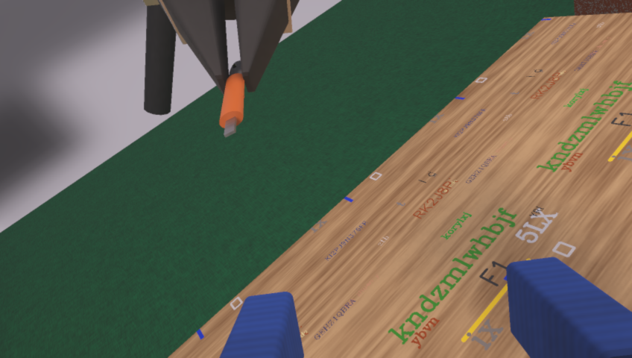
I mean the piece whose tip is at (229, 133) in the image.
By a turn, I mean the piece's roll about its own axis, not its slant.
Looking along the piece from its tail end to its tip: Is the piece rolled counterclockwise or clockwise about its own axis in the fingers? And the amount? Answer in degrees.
Clockwise, 19°
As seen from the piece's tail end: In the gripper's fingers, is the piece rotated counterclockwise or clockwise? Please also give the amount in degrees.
Clockwise, 19°
